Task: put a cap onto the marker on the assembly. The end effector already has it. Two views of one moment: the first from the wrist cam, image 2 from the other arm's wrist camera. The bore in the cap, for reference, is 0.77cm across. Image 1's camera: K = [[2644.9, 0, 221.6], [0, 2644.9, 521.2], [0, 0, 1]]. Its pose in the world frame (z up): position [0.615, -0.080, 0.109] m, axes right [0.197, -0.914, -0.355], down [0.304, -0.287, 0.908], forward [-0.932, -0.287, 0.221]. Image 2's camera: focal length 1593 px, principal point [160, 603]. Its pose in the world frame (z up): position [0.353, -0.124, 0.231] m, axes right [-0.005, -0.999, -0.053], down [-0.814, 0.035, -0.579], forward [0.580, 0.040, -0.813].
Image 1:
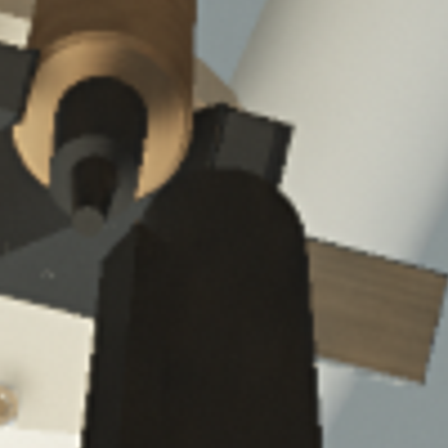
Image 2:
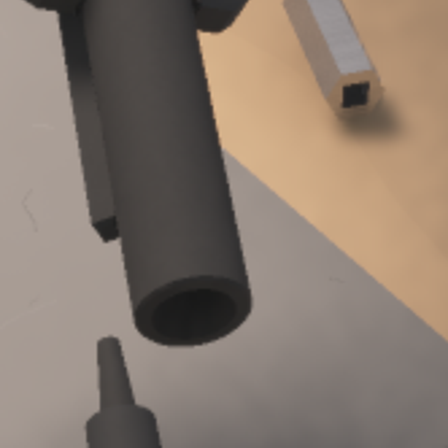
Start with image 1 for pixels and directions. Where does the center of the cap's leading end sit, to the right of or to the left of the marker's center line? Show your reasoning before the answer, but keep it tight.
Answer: Leading end at [220, 247], marker at [88, 221]
Gap along the axis ≈ 3.4 mm
Pushed straight on, it lands at [220, 228]
Its miss has a component of 133.0 px to the right
Scale that way ≈ 15.74 px/mm
Offset = 133.0 / 15.74 = 8.4 mm
Answer: Right

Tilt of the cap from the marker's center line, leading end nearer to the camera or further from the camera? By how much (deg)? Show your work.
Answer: Leading end at [220, 247]
20 mm back along its center line: [220, 373]
If it were straight, that would be at [220, 377]
The difference has a component of 3.3 px nearer to the camera
At about 16.47 px/mm, that's 3.3 / 16.47 = 0.2 mm
Its rear end leans asin(0.2 / 20) = 1° that way, so its leading end points further from the camera
Answer: 1 degree further
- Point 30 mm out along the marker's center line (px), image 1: [61, 419]
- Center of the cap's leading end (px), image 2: [193, 314]
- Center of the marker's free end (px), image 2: [108, 343]
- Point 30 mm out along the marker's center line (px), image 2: [66, 73]
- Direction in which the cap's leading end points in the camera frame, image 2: [0.15, 0.90, -0.40]
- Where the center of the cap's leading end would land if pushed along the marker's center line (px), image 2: [199, 347]
